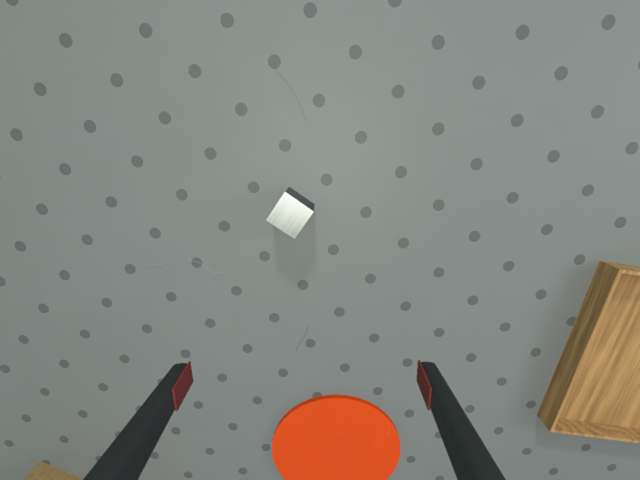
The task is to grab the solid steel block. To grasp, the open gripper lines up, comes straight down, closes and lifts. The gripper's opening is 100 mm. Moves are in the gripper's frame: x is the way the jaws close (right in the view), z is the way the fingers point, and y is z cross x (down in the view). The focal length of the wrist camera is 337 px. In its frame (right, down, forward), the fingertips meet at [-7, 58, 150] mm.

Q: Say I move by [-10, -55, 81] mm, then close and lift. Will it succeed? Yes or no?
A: Yes

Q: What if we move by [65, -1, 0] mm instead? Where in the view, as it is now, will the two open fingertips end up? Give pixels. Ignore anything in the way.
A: [338, 367] and [566, 366]

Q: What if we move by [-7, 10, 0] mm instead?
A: [179, 389] and [399, 388]

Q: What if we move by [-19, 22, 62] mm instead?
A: [202, 337] and [358, 336]

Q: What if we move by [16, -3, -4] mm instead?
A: [224, 371] and [458, 370]
